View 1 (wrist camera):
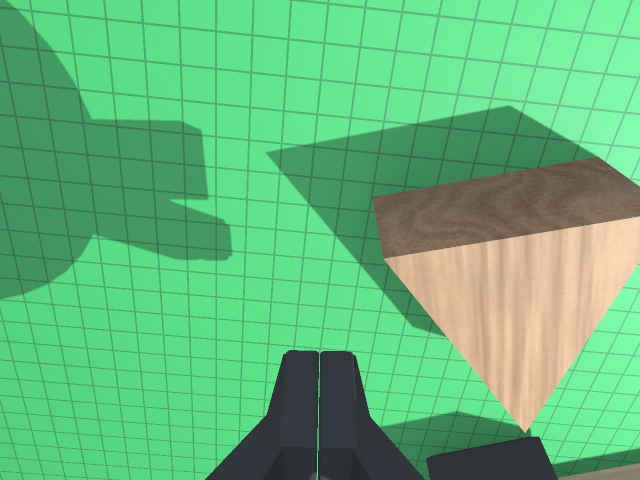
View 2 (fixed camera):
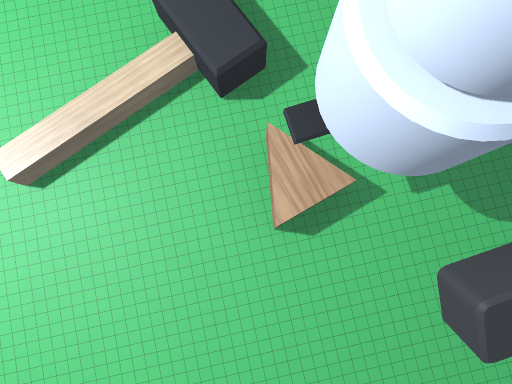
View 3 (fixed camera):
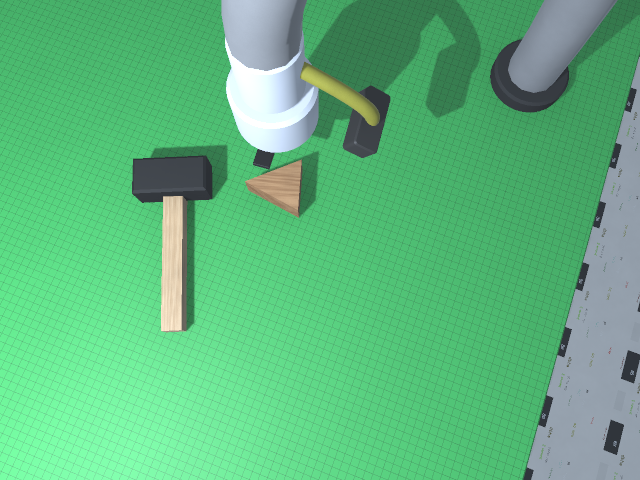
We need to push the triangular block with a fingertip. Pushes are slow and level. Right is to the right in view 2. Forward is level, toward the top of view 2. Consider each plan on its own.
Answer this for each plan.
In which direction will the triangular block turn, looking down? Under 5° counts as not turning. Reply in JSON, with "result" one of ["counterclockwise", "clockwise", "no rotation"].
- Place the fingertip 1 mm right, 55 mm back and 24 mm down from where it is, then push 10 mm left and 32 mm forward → {"result": "counterclockwise"}
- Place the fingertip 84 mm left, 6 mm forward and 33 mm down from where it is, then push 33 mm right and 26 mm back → {"result": "clockwise"}
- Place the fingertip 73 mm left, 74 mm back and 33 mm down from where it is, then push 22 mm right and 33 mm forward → {"result": "counterclockwise"}
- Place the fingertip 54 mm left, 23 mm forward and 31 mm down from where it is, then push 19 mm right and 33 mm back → {"result": "no rotation"}
